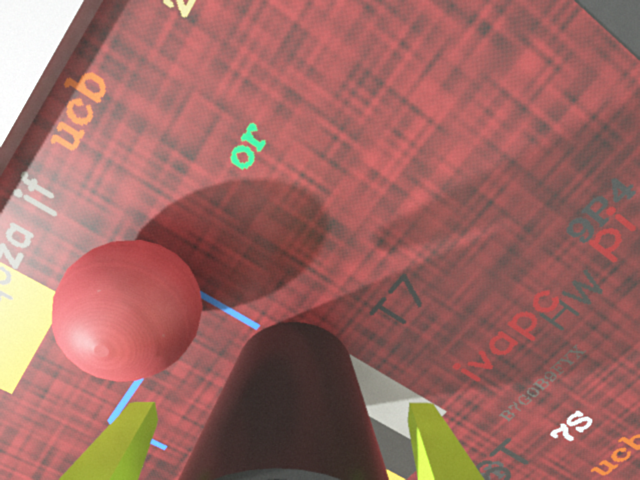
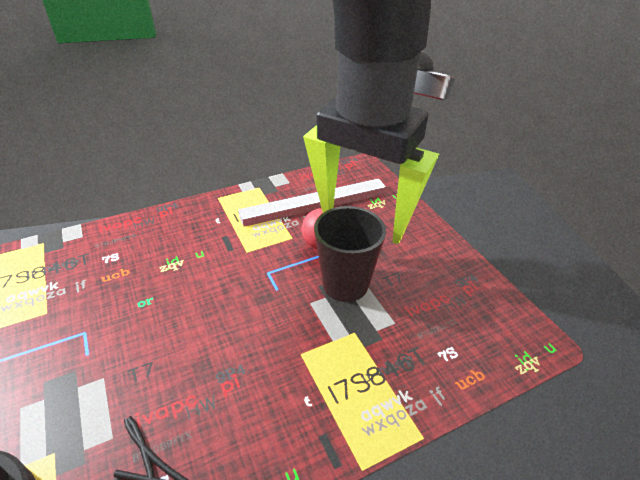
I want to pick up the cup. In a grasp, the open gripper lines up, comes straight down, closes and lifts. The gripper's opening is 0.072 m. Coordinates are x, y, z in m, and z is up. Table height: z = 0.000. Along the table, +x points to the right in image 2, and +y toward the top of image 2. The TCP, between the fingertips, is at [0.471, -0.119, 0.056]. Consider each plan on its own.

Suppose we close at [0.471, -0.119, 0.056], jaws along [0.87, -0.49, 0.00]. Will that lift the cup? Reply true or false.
false

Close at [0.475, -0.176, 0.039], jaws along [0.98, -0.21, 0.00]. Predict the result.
A finger hits the cup on the way in.

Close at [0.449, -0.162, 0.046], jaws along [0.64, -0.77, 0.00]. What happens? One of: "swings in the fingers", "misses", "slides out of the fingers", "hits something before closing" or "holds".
hits something before closing

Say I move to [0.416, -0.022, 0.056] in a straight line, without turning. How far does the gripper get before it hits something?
All the way

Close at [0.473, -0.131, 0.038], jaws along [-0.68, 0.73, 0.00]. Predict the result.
It's held firmly, and lifts cleanly.
